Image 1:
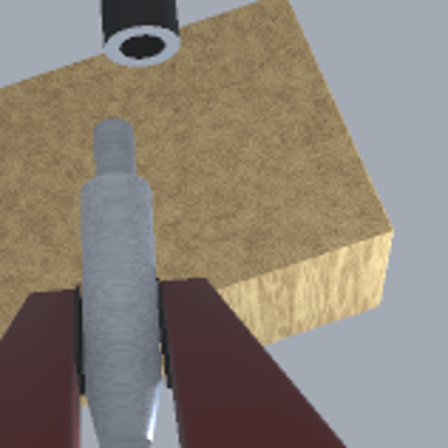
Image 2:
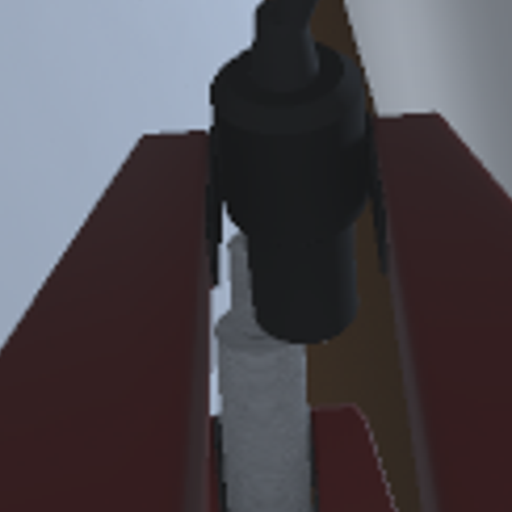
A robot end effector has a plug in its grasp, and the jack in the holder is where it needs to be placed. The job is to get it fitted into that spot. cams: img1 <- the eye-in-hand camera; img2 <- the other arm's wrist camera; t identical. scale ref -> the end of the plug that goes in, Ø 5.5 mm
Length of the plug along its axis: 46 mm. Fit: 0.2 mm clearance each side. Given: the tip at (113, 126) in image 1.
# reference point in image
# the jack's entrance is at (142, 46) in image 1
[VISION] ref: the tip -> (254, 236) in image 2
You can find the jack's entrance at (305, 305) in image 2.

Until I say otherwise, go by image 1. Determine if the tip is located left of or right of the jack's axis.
left

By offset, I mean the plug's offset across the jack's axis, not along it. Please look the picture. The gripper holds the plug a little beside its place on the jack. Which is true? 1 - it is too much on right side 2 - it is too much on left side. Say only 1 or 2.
2

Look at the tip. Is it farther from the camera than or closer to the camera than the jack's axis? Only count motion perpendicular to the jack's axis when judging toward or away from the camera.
farther

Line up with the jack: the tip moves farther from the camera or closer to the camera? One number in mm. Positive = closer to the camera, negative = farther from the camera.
14.0

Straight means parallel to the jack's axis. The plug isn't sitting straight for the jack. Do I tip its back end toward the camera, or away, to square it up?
Away

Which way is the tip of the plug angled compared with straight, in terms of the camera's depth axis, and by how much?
Away from the camera, 11°

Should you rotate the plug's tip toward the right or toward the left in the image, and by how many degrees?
Toward the left, 2°

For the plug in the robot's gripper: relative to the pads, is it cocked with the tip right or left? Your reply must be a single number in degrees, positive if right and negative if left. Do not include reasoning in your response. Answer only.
2
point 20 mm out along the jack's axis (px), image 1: (157, 192)
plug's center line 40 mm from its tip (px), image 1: (123, 398)
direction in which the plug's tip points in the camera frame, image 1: [-0.06, -0.85, 0.52]
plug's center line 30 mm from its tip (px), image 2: (267, 470)
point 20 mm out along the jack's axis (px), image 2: (318, 448)
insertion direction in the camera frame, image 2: [-0.06, -0.81, -0.58]
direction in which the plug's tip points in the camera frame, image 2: [-0.03, -0.91, -0.42]
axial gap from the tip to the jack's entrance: 3.7 mm
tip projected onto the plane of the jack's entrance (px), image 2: (251, 209)
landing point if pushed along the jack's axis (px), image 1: (111, 102)

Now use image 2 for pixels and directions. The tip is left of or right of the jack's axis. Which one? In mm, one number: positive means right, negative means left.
-4.3
